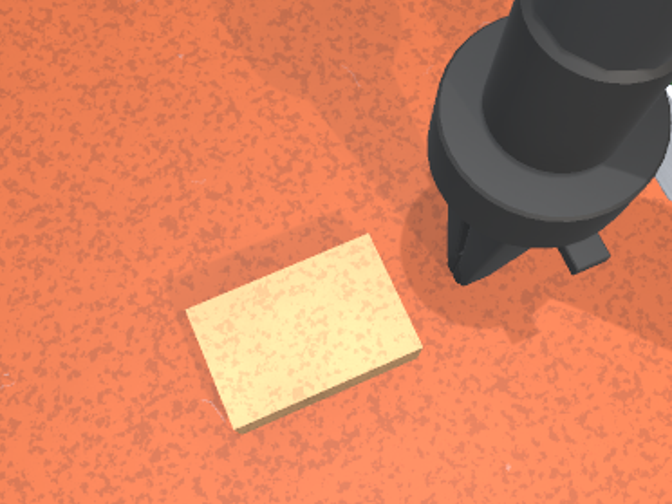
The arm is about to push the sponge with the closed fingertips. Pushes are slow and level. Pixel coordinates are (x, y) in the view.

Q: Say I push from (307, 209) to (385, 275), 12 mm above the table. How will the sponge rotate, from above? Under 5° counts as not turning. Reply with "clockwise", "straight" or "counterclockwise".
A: clockwise
